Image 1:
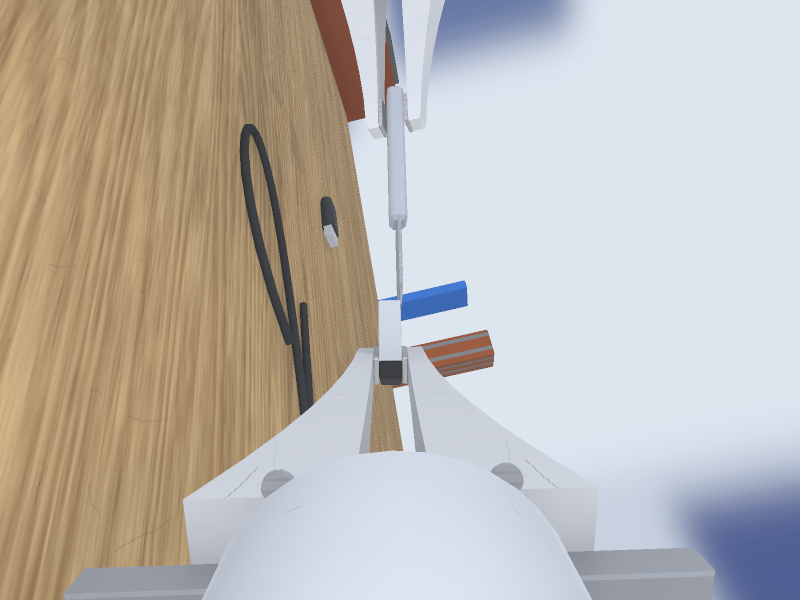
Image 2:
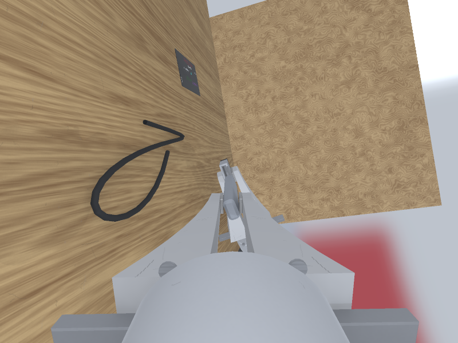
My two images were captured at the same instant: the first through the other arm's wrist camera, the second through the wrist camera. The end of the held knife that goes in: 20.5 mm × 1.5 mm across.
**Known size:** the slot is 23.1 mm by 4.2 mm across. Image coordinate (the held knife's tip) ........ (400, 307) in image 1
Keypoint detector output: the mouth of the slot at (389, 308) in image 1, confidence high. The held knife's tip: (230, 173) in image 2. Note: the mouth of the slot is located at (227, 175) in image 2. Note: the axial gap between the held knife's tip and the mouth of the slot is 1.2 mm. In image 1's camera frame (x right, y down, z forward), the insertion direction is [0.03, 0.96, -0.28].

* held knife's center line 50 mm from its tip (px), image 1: (397, 206)
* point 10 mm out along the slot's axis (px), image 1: (389, 287)
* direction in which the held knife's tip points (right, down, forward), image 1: [0.03, 0.96, -0.28]
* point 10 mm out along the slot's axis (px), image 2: (227, 177)
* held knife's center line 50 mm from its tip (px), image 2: (230, 184)
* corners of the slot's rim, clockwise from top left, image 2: (221, 166), (225, 165), (232, 184), (228, 185)
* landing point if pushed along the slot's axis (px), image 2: (230, 172)
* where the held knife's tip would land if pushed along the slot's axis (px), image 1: (400, 309)

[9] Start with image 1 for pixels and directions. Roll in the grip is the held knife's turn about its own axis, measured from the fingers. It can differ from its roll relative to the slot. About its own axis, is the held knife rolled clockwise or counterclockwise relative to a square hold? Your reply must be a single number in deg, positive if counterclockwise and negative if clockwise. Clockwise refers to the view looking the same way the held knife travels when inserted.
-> 21

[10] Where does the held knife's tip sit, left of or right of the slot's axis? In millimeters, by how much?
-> right, 4.8 mm

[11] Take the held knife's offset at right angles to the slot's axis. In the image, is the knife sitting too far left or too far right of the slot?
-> Right

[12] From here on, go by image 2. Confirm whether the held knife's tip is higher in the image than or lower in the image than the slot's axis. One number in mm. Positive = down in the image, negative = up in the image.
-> -3.5

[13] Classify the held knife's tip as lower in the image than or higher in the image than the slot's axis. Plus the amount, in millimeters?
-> higher, 3.5 mm
